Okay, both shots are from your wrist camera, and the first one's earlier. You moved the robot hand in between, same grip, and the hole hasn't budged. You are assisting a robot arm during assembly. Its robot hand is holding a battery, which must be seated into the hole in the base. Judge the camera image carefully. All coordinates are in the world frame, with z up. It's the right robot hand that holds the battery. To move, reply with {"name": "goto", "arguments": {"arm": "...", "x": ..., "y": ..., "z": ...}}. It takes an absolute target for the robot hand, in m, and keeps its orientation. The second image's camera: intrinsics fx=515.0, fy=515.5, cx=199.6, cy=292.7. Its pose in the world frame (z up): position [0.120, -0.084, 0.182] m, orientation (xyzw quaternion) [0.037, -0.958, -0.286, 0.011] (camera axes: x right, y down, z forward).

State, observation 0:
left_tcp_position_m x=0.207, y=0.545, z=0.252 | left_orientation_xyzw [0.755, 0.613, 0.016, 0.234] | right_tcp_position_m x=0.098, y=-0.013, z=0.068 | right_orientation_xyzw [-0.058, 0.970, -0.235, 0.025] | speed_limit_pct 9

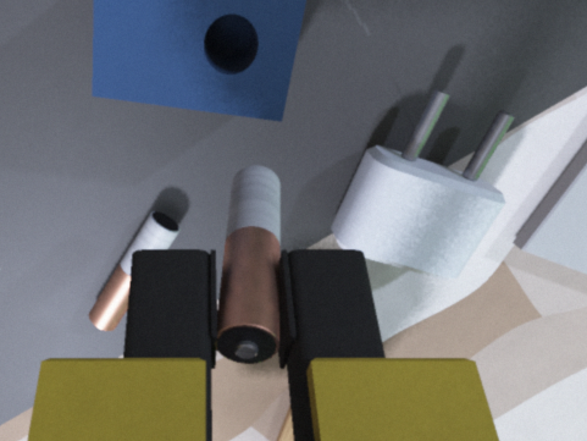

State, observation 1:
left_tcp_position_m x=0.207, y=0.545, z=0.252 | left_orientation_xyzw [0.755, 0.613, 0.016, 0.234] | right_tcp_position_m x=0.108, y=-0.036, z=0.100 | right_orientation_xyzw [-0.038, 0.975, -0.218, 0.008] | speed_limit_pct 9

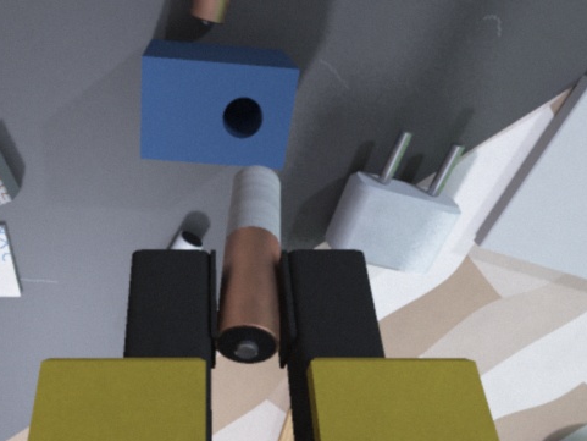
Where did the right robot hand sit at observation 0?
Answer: x=0.098, y=-0.013, z=0.068

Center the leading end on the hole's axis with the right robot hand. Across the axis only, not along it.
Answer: {"name": "goto", "arguments": {"arm": "right", "x": 0.108, "y": -0.040, "z": 0.100}}

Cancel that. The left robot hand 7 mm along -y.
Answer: {"name": "goto", "arguments": {"arm": "left", "x": 0.207, "y": 0.538, "z": 0.252}}
